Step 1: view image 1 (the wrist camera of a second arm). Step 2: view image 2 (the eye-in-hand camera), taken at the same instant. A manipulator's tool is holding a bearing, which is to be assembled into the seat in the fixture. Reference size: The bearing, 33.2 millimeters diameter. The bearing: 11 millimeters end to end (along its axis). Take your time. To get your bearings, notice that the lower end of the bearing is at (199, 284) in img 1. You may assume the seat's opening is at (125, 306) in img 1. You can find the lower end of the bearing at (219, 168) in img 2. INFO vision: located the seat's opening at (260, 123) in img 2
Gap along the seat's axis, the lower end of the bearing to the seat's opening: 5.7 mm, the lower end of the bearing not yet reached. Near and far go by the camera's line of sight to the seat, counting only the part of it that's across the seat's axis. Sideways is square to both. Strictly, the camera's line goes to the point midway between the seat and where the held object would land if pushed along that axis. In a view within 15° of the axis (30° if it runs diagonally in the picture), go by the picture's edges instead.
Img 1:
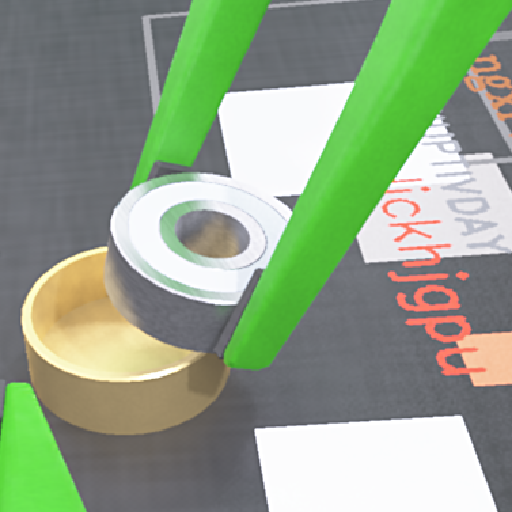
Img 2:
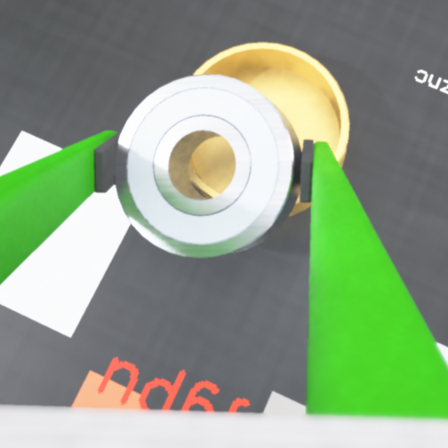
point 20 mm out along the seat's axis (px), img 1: (119, 214)
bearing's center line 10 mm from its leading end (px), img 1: (210, 239)
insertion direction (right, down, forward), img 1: [0.09, 0.73, 0.68]
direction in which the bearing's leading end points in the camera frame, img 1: [-0.10, 0.69, 0.72]
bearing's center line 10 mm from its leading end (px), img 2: (203, 165)
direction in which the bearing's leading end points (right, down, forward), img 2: [0.11, 0.12, 0.99]
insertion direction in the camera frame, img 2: [-0.02, 0.27, 0.96]
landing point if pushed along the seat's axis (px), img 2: (224, 174)
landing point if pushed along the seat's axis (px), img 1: (199, 309)
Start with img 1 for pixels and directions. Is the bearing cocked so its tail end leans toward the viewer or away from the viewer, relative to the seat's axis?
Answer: toward
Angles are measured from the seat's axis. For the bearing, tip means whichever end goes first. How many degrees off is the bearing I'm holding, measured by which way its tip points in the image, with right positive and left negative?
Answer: -11°
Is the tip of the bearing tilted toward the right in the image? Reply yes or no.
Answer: no
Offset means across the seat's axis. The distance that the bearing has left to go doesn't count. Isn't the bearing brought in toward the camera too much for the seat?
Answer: Yes
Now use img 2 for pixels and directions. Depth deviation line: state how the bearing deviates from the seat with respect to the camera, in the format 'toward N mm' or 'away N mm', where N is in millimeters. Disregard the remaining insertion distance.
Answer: toward 6 mm
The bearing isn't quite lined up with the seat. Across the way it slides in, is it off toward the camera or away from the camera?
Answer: toward
